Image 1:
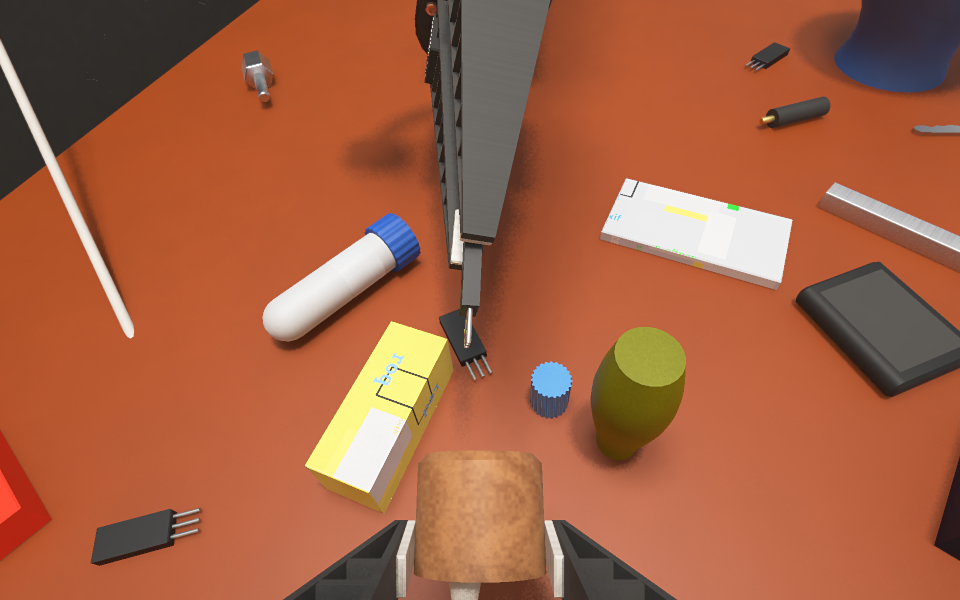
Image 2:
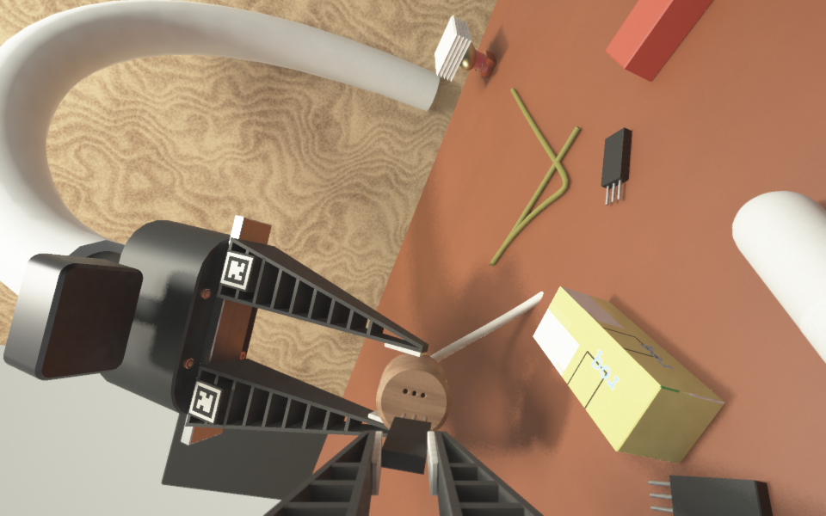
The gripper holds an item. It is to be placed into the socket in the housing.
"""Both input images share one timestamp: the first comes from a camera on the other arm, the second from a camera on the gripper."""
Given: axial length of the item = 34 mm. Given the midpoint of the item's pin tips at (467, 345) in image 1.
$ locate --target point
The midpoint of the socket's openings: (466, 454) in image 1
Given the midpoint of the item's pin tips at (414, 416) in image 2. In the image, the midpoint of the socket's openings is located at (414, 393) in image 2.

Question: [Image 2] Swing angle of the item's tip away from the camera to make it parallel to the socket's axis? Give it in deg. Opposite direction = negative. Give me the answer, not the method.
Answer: 1
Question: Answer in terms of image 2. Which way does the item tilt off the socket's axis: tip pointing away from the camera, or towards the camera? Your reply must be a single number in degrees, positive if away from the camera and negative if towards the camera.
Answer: -1
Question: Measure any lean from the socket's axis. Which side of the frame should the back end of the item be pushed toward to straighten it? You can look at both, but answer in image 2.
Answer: Right
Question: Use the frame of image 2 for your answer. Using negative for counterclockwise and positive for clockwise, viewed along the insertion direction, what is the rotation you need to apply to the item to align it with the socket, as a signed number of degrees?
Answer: +6°
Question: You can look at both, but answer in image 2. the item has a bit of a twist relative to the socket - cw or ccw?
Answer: ccw
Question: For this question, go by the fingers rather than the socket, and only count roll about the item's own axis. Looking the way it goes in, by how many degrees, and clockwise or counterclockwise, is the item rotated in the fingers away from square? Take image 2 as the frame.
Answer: It's rotated 7° clockwise away from square.
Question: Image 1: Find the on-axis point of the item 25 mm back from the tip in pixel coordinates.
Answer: (471, 254)
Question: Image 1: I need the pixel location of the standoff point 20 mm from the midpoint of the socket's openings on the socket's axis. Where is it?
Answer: (466, 372)
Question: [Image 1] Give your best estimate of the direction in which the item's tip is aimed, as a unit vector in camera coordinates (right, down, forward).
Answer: [-0.04, 0.96, -0.26]
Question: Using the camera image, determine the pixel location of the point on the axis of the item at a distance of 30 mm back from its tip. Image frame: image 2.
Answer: (404, 455)
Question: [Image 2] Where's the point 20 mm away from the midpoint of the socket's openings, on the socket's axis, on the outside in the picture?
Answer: (414, 409)
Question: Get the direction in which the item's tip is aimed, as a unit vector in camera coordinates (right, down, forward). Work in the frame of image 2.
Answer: [0.10, 0.01, 1.00]
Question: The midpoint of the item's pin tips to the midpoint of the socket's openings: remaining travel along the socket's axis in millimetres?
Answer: 27.2 mm
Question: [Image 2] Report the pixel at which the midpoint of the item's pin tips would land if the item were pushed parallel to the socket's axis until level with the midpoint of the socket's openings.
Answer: (414, 393)
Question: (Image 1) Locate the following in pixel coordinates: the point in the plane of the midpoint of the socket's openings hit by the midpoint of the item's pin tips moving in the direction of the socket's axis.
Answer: (466, 454)
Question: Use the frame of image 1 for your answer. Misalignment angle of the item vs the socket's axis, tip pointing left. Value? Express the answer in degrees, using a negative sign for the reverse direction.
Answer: 2
